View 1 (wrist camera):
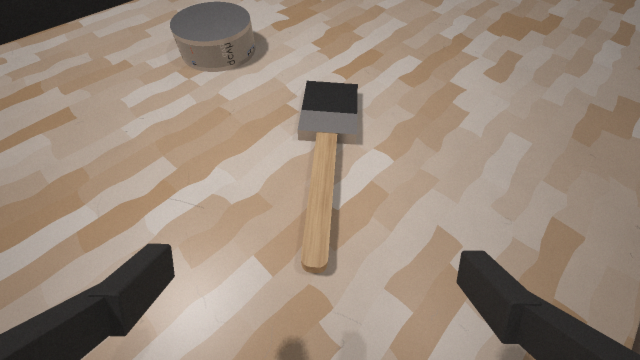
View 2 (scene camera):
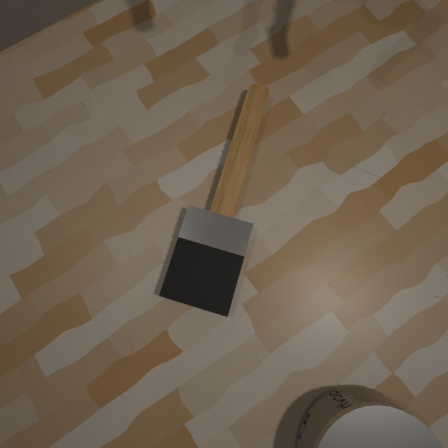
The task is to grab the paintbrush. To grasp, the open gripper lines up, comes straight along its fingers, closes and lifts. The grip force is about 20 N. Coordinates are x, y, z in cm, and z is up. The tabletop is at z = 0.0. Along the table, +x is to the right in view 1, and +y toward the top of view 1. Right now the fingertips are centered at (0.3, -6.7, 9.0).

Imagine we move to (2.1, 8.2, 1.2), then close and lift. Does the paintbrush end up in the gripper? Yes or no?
Yes

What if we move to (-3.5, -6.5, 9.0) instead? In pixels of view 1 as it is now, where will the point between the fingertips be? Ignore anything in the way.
(216, 259)

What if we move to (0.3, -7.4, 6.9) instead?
(315, 297)

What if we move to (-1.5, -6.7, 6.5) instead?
(274, 282)

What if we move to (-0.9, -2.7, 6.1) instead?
(293, 209)

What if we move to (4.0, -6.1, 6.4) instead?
(396, 270)

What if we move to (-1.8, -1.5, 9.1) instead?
(272, 153)

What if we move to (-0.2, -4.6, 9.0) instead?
(303, 215)
